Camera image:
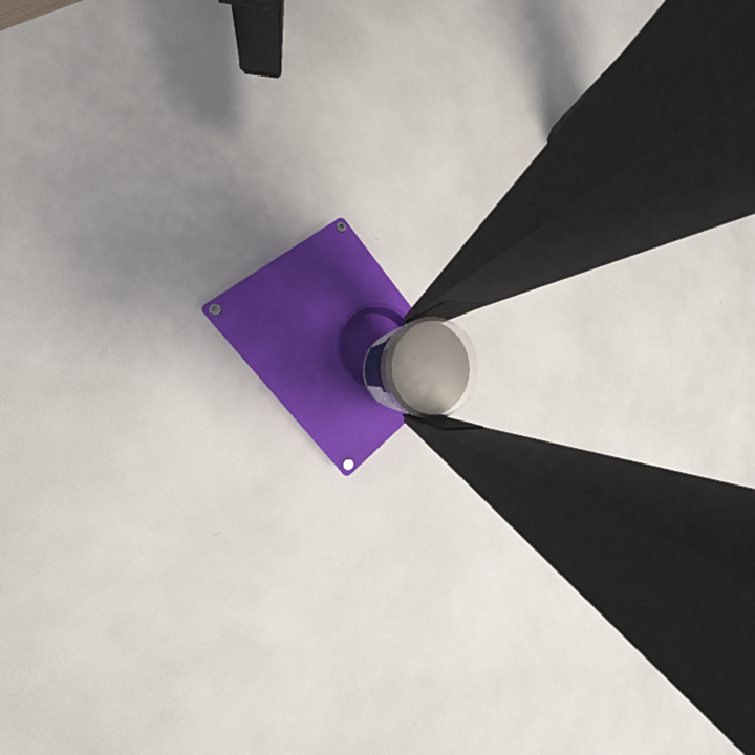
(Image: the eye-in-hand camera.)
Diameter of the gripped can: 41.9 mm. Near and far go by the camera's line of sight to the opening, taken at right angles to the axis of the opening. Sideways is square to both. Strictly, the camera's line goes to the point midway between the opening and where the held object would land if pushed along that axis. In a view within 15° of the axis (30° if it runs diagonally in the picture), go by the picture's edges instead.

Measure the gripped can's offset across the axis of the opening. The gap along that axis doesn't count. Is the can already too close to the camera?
No
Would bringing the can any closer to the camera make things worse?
No
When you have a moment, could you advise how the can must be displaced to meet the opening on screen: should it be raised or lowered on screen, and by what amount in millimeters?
Raised, 17.3 mm
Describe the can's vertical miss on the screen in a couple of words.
Too far down
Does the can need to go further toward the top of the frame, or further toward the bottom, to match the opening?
Further toward the top
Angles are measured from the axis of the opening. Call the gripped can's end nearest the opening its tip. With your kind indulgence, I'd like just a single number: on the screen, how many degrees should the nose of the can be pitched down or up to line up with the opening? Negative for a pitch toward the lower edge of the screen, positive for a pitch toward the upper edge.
-3.5°
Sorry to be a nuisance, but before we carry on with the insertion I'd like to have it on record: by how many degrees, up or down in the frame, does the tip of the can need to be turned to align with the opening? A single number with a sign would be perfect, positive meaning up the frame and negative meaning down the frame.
-3.5°
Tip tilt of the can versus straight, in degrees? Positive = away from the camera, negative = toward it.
+1.7°
